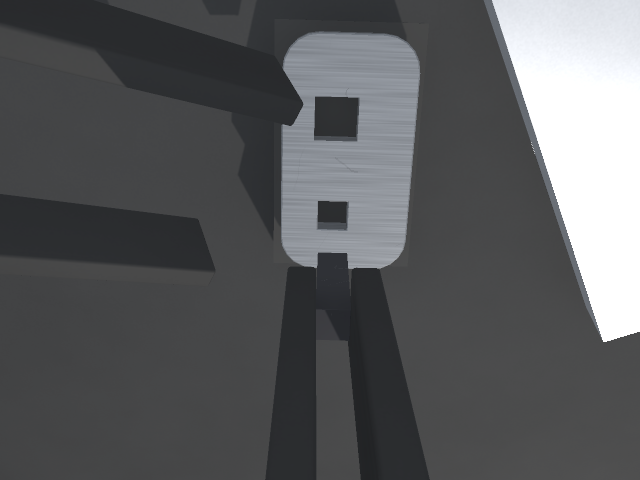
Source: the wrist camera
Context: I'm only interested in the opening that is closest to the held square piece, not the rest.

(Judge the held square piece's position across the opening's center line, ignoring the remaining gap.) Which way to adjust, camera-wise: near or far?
Near.

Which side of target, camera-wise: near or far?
Far.

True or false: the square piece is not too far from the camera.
False

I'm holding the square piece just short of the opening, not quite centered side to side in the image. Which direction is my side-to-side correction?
Rightward.

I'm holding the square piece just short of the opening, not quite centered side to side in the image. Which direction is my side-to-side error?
Leftward.

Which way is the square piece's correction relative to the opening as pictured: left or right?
Right
